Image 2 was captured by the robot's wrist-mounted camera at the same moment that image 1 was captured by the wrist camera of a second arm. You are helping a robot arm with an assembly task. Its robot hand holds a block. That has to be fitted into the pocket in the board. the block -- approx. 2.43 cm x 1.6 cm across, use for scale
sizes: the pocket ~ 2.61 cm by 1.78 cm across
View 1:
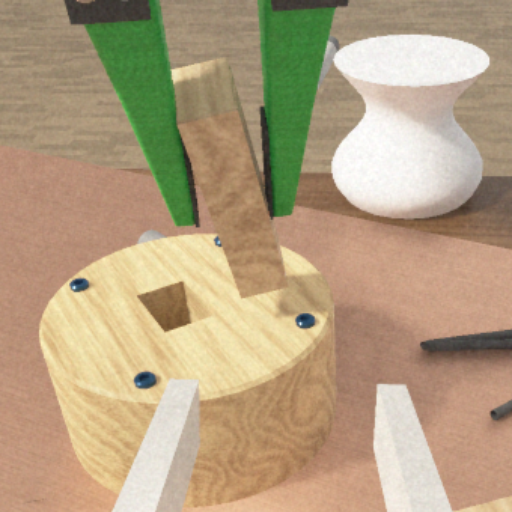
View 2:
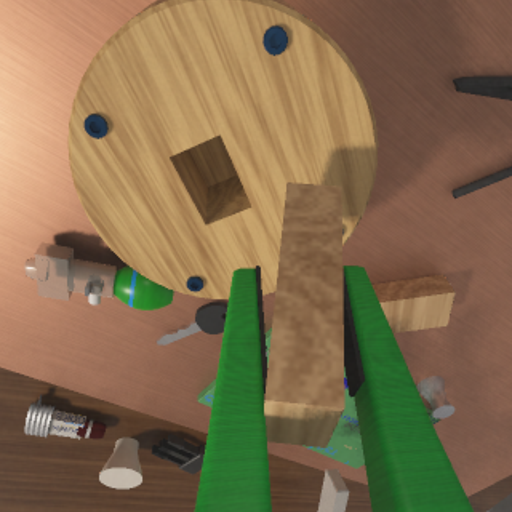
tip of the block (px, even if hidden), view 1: (260, 267)
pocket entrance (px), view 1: (174, 305)
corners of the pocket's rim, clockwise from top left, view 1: (136, 295), (183, 280), (213, 315), (164, 332)
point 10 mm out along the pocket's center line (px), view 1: (169, 281)
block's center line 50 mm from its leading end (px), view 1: (222, 148)
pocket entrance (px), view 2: (212, 183)
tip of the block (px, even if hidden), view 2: (309, 215)
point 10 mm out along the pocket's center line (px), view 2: (212, 196)
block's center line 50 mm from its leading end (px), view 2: (302, 351)
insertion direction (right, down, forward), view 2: [-0.06, -0.66, 0.75]
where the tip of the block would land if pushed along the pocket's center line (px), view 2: (302, 195)
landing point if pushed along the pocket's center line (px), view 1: (263, 303)

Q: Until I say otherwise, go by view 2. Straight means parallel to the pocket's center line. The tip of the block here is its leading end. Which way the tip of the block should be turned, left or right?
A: It should be turned to the left.

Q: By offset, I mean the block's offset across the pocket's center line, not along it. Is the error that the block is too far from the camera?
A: Yes

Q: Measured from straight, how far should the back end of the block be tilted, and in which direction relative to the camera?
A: 13°, toward the camera

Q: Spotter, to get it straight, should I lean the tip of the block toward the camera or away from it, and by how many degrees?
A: Away from the camera, 13°

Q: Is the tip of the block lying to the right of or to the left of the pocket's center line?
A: right

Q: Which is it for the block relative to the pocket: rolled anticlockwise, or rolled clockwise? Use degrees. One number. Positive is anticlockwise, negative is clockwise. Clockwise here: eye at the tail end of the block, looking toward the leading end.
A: -22

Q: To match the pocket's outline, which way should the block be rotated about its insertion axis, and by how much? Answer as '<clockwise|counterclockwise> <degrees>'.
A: counterclockwise 22
